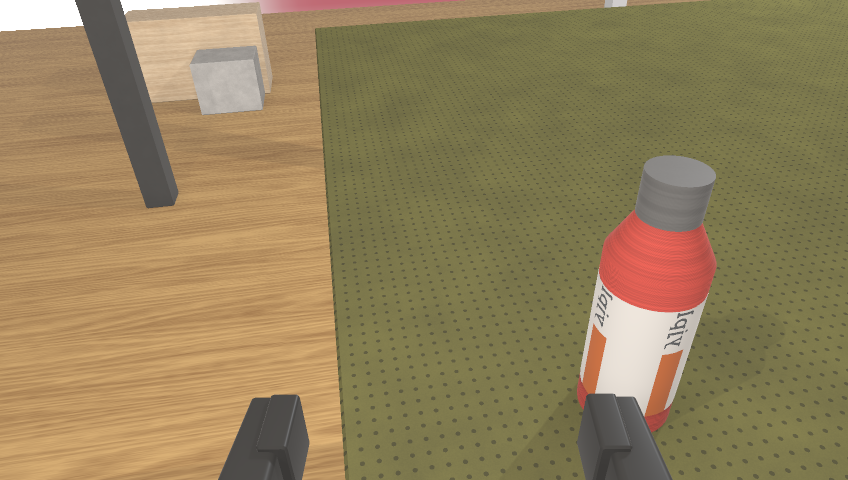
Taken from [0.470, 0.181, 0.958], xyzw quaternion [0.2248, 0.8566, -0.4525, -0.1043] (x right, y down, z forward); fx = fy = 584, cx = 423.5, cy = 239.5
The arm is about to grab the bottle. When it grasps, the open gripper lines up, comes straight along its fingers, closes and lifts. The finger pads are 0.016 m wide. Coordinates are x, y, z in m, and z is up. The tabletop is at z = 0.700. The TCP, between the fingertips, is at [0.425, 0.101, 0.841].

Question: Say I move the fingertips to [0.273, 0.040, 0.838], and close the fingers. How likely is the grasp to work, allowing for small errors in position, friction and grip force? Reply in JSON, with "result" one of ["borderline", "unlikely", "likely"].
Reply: {"result": "likely"}
